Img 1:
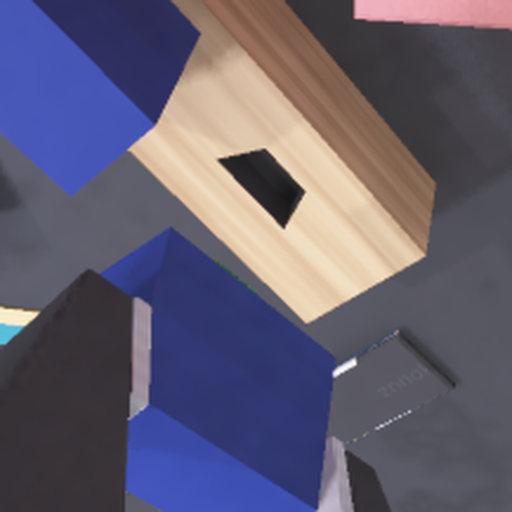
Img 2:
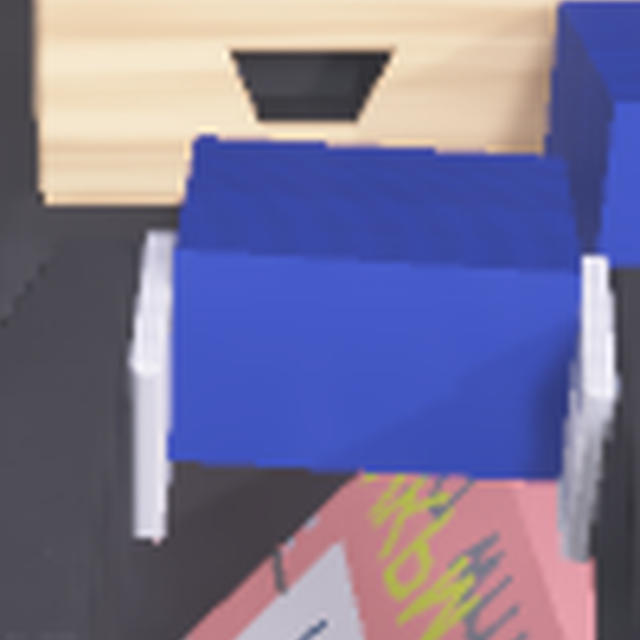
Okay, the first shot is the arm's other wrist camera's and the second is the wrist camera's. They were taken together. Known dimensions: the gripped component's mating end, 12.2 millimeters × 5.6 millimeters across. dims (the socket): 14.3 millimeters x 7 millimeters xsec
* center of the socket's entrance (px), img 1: (268, 183)
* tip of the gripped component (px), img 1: (220, 284)
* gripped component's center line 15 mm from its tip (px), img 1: (200, 382)
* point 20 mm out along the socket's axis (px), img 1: (238, 272)
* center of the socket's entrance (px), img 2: (310, 86)
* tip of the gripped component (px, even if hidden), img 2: (372, 213)
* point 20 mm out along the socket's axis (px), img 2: (340, 189)
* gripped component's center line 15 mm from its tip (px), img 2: (372, 293)
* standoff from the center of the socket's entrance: 24.3 mm
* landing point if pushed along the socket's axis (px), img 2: (332, 87)
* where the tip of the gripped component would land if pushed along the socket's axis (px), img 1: (259, 173)
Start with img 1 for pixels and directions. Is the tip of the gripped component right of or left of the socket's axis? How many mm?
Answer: 1.6 mm left
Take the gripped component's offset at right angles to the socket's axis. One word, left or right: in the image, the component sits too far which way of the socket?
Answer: left
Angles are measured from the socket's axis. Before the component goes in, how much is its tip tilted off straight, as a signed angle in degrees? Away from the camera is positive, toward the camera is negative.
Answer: -7°
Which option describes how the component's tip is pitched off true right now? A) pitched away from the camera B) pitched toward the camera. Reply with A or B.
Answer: B
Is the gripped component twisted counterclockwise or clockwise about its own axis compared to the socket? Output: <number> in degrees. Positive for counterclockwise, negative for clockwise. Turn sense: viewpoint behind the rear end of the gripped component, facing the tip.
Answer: -1
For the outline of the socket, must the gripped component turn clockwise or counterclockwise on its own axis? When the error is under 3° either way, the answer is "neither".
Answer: neither
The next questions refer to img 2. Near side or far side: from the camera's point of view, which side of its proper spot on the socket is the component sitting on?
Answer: Far side
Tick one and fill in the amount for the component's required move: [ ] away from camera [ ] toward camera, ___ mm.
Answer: Toward camera, 0.7 mm
